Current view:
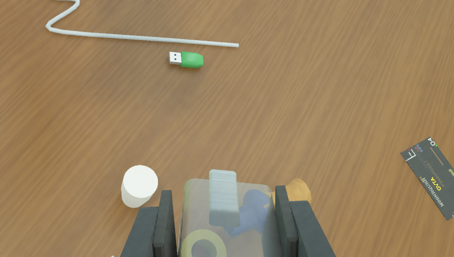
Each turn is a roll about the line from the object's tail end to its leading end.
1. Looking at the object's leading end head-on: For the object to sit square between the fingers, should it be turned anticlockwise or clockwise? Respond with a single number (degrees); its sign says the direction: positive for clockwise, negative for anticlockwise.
9
